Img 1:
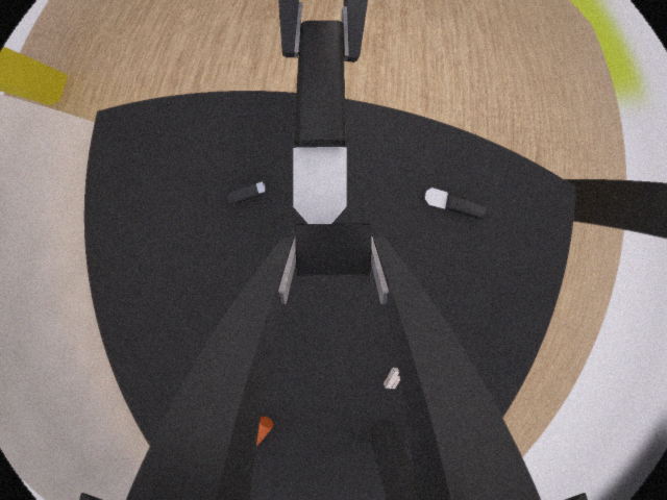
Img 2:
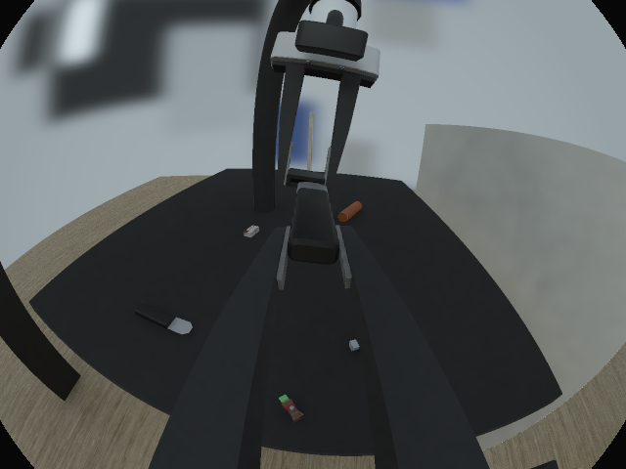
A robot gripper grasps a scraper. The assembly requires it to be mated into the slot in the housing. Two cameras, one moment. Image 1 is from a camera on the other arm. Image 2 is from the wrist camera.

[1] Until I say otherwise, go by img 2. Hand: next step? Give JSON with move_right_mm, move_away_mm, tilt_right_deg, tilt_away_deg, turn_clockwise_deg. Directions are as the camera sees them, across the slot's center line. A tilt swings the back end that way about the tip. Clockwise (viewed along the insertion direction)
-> {"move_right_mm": -6.3, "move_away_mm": 0.2, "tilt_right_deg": 0, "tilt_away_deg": 0, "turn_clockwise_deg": 1}

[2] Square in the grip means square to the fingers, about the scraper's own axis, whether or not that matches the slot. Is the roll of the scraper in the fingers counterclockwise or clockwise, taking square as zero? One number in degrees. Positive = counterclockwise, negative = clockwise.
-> -9

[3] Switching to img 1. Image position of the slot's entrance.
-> [333, 224]

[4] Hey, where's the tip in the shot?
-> [319, 223]

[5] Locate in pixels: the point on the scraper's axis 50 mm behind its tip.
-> [320, 119]

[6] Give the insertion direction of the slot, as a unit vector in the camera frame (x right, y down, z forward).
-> [0.00, 0.99, 0.16]

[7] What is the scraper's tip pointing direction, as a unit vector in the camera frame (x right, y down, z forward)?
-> [0.00, 0.99, 0.16]

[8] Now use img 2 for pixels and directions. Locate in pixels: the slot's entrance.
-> [305, 182]

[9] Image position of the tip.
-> [312, 182]

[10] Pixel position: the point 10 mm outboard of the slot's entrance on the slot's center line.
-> [304, 185]

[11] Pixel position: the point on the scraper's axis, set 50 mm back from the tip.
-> [312, 202]

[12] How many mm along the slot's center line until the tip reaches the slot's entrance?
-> 0.1 mm

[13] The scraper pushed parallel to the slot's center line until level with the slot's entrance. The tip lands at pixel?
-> [312, 182]

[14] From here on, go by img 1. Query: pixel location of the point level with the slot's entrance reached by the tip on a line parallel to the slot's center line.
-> [319, 224]

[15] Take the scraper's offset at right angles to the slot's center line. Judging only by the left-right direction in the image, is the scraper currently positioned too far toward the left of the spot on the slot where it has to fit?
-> Yes
